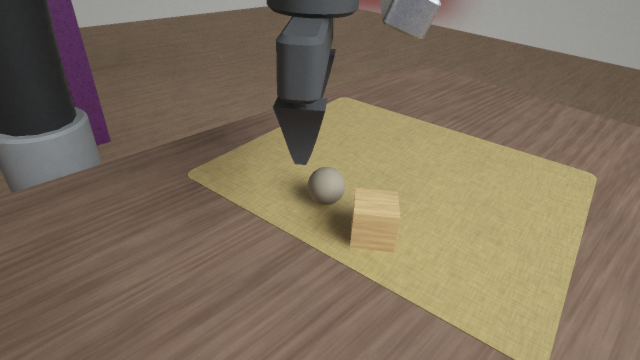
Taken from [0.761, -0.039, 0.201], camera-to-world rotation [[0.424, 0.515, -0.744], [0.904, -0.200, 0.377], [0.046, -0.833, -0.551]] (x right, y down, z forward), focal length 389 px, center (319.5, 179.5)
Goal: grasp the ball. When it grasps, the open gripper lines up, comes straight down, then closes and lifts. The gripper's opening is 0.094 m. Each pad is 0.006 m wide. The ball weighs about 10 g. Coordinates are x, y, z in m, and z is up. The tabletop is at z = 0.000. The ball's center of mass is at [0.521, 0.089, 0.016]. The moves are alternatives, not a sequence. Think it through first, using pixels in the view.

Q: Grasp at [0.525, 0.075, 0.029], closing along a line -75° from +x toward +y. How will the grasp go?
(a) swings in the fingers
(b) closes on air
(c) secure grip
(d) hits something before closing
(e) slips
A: Open fingertips: [264, 199] and [354, 161]
Their height above the table: 0.029 m
Way in: clear.
The fingers overlap it by 0.003 m from their tips.
They meet a corner or a slope.
That's too steep for friction to hold.
Answer: e

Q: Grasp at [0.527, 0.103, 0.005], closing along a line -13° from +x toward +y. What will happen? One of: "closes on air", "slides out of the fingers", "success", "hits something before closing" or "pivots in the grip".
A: Open fingertips: [330, 167] and [357, 231]
Their height above the table: 0.005 m
Way in: a finger hits the cube at [366, 207].
Answer: hits something before closing
